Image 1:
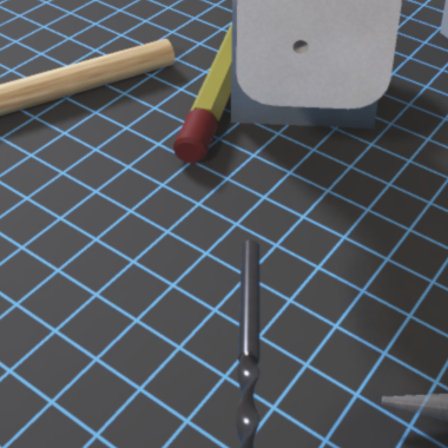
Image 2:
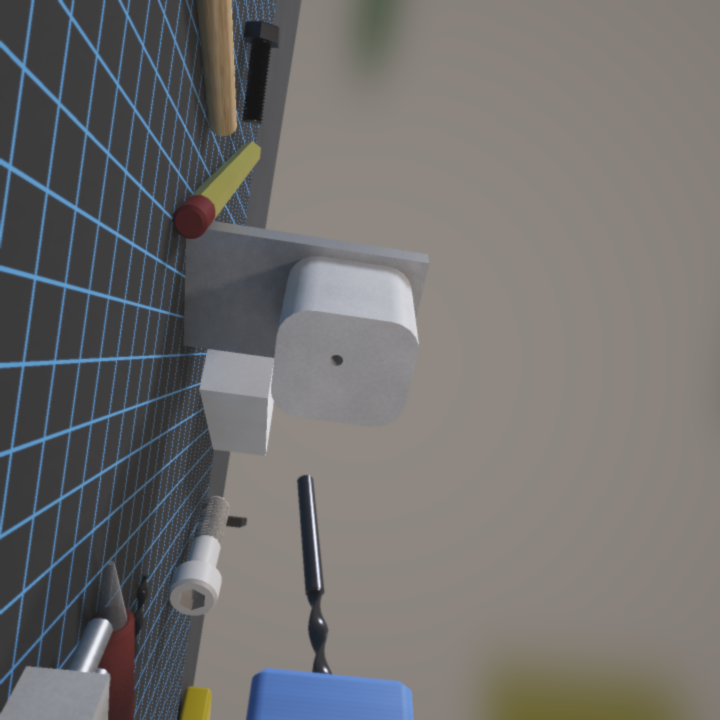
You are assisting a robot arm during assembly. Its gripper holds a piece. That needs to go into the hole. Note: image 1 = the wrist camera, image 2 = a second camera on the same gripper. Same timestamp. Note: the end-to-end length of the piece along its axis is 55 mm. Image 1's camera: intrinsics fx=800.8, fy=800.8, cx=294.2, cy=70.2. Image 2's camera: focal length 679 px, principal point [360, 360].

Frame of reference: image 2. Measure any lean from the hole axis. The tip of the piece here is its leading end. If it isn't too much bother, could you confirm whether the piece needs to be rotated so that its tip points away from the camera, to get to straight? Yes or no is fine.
Yes

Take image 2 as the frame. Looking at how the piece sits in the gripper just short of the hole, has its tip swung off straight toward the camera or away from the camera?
Its tip has swung 3° toward the camera.

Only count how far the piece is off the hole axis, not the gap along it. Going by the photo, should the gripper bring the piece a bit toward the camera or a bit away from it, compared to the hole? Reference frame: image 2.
A bit away from the camera, 8.7 mm.

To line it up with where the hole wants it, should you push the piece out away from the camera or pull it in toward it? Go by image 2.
Push out
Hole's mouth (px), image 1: [300, 46]
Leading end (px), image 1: [250, 246]
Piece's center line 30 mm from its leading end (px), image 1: [248, 390]
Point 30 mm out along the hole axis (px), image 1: [301, 132]
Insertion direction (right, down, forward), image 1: [0.00, -0.56, 0.83]
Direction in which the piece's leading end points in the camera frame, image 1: [-0.04, -0.44, 0.90]
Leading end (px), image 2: [305, 479]
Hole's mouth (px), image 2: [336, 360]
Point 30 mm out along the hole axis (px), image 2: [332, 434]
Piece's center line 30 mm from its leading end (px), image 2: [317, 623]
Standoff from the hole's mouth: 53.8 mm
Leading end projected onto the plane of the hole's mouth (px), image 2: [319, 330]
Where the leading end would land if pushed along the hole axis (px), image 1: [261, 66]
